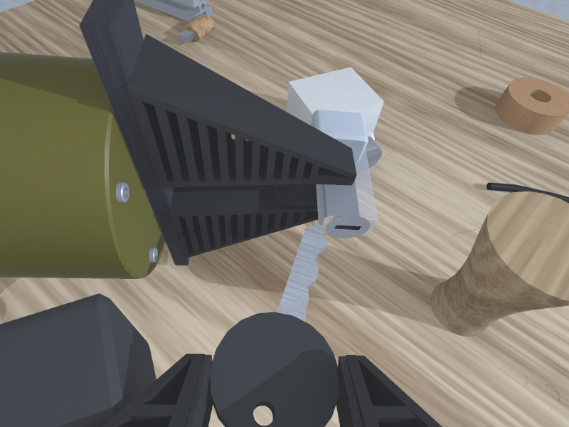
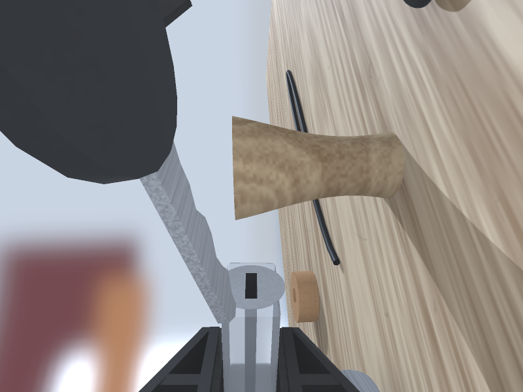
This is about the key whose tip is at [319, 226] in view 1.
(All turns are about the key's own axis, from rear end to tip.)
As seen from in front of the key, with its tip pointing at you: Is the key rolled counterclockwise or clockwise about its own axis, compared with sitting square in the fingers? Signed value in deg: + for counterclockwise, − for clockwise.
8
